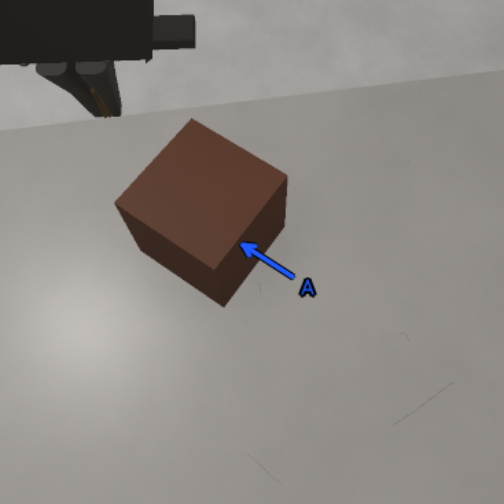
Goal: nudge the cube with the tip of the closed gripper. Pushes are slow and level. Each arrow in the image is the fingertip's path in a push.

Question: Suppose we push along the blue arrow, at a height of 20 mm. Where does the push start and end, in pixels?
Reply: From (292, 276) to (243, 244)

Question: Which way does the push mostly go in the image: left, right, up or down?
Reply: left

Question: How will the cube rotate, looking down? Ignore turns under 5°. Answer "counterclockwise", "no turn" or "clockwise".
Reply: no turn
